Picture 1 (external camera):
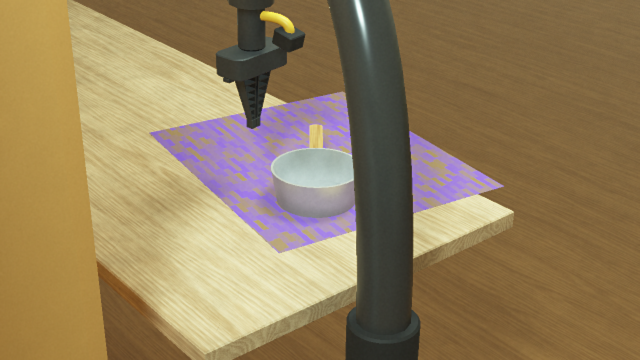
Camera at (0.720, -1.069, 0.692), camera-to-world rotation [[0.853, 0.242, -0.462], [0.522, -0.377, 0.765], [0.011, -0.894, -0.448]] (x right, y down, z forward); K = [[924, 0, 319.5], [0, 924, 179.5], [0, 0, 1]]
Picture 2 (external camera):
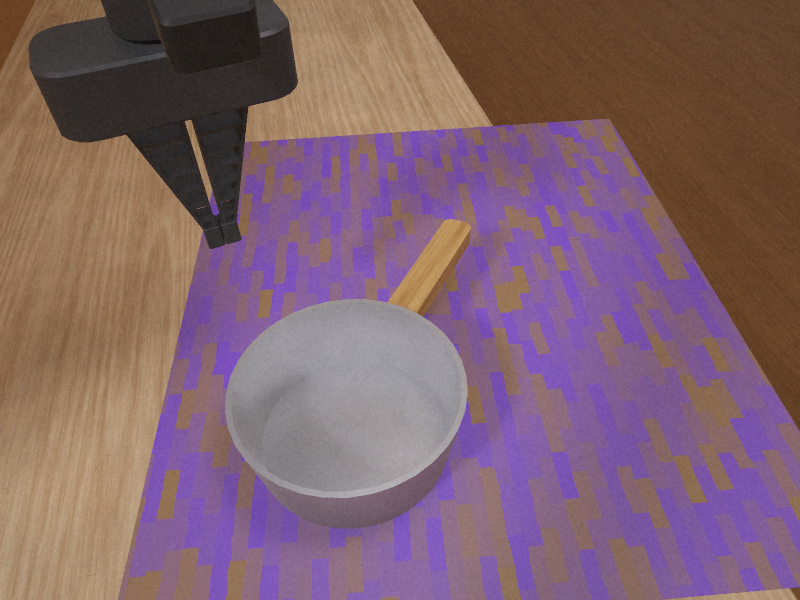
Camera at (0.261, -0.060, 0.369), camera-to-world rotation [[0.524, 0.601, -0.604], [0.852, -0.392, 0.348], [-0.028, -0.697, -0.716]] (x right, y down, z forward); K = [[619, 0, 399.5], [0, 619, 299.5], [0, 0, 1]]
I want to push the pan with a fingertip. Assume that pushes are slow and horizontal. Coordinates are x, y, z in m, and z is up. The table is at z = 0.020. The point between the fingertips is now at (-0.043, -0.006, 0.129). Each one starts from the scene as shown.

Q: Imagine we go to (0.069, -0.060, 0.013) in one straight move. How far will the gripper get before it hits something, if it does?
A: About 0.079 m

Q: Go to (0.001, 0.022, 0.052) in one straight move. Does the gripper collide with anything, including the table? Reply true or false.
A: true

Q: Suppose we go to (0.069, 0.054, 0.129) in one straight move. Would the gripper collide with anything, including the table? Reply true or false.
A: false

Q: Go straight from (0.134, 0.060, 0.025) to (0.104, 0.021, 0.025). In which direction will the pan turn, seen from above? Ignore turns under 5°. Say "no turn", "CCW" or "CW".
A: CW

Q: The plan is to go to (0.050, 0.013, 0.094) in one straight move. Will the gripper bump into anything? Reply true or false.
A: false

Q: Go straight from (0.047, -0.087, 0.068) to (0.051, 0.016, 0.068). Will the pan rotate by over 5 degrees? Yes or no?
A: No
